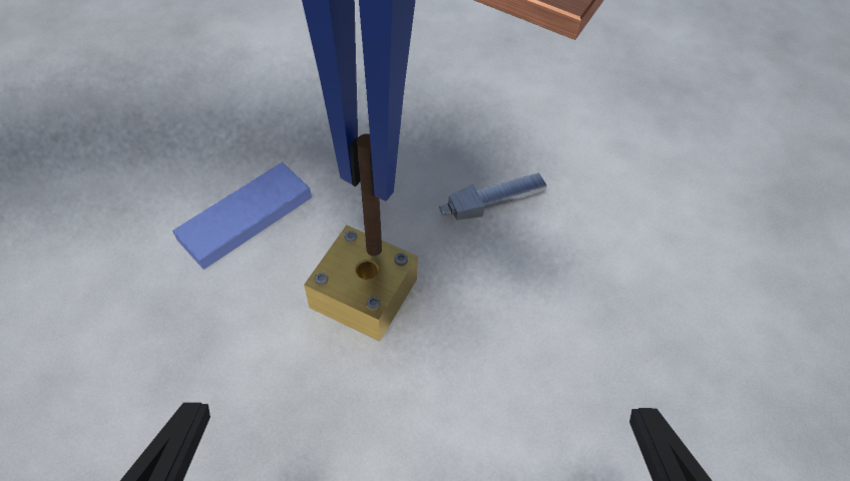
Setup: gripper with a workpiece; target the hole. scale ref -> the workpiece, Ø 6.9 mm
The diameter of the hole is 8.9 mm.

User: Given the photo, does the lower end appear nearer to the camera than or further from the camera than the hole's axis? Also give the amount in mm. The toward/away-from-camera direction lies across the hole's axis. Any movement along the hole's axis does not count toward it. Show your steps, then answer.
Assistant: Lower end at (374, 249), hole at (367, 269)
Gap along the axis ≈ 5.9 mm
Pushed straight in, it lands at (374, 256)
Its miss has a component of 11.9 px further from the camera
Scale that way ≈ 1.91 px/mm
Offset = 11.9 / 1.91 = 6.2 mm
Answer: 6.2 mm further

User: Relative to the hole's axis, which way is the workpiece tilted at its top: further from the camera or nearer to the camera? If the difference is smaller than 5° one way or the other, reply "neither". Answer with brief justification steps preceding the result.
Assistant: Lower end at (374, 249)
50 mm back along its center line: (369, 174)
If it were straight, that would be at (370, 175)
The difference has a component of 0.6 px further from the camera
At about 2.05 px/mm, that's 0.6 / 2.05 = 0.3 mm
Its top leans asin(0.3 / 50) = 0° that way
Answer: neither

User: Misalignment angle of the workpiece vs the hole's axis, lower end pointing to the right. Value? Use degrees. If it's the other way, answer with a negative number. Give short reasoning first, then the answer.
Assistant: Lower end at (374, 249)
50 mm back along its center line: (369, 174)
If it were straight, that would be at (370, 175)
The difference has a component of 1.0 px to the left
At about 2.68 px/mm, that's 1.0 / 2.68 = 0.4 mm
Its top leans asin(0.4 / 50) = 0° that way
Answer: 0

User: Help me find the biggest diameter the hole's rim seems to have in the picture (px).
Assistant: 20

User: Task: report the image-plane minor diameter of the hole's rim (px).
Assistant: 17

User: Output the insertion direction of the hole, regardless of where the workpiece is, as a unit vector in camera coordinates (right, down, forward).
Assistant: [-0.03, 0.57, 0.82]

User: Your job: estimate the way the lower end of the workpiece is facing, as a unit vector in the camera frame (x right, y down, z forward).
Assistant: [-0.02, 0.57, 0.82]
